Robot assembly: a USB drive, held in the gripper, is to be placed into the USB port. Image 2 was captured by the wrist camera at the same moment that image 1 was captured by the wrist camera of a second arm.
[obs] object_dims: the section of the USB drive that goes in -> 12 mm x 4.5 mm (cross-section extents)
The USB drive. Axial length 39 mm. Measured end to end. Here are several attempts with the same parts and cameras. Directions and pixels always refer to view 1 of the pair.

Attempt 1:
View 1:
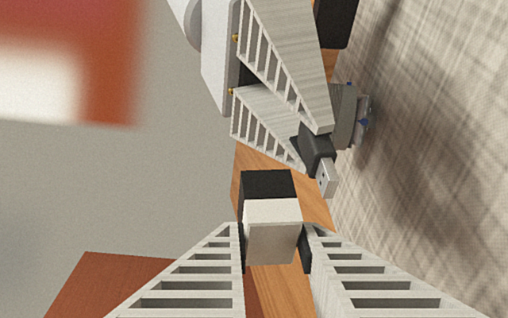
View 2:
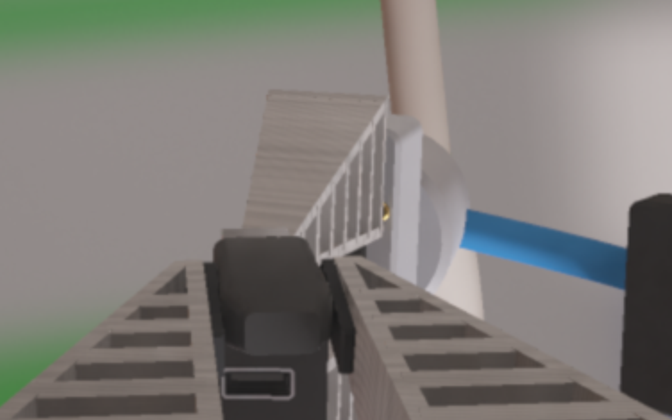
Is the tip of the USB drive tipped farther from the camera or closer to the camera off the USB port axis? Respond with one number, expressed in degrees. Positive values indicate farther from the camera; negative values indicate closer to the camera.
+3.1
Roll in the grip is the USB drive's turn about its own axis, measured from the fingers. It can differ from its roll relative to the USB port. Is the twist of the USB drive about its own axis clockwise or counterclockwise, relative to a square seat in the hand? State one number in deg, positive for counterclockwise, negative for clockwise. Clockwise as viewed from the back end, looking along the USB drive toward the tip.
0.0
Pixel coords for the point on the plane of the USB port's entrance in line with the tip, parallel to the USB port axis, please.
(331, 191)

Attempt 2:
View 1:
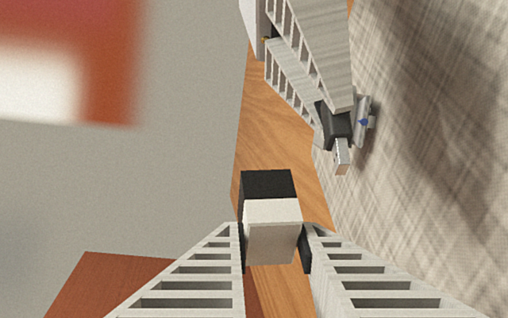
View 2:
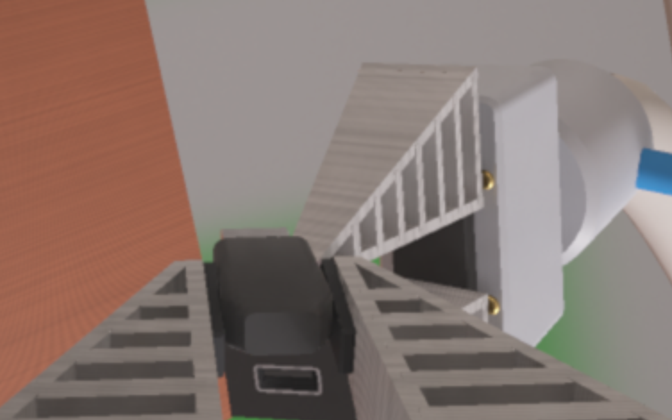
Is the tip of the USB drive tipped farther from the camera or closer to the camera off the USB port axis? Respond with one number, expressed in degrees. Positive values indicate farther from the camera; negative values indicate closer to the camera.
+18.3
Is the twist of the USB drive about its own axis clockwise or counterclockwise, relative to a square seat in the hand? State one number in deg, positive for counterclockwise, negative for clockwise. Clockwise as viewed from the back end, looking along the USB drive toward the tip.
0.0
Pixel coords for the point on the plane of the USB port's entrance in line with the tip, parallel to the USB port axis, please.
(349, 189)

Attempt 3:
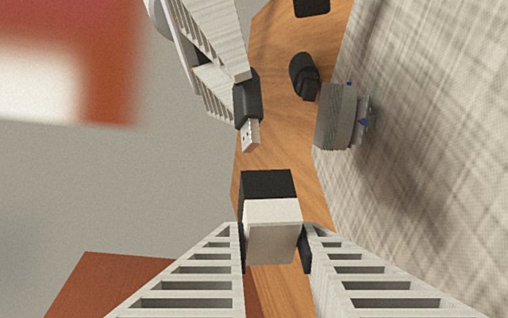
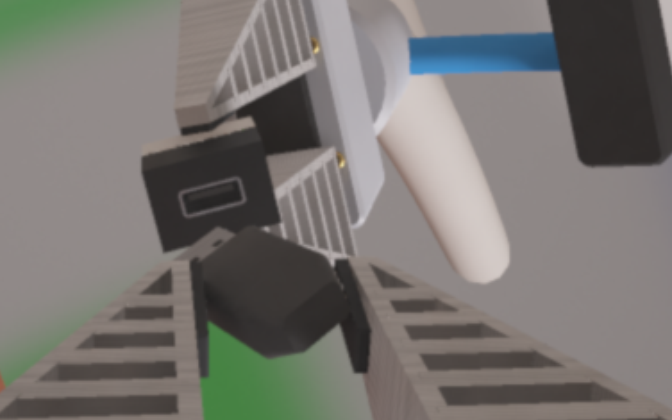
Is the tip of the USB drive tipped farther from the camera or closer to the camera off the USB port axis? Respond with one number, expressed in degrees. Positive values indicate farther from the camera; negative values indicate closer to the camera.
+23.5
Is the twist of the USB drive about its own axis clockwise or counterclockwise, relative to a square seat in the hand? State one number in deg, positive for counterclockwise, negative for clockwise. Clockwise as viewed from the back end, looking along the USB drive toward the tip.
+28.5
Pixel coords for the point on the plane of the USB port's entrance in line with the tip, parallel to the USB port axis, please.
(259, 200)
